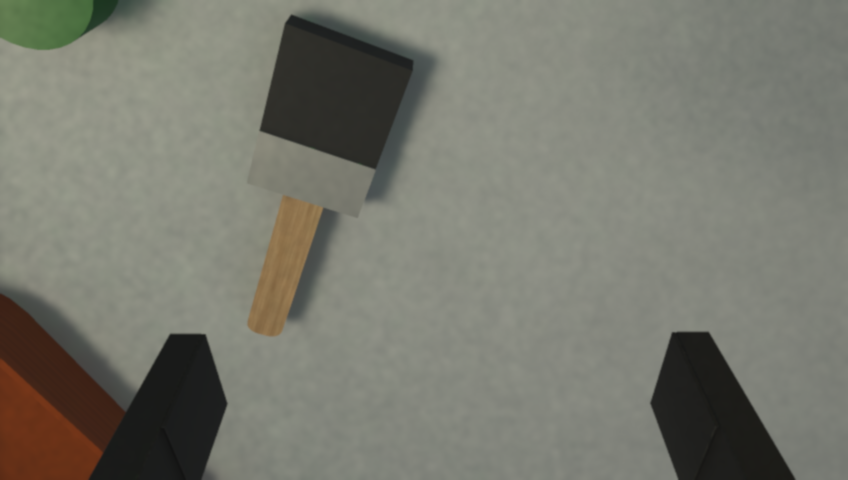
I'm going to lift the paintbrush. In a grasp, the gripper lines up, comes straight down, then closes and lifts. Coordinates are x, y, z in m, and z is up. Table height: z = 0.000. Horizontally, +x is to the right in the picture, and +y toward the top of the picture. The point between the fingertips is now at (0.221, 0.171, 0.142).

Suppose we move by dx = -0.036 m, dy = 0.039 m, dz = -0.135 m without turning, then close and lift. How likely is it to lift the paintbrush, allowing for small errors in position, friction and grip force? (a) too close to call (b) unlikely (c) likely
b
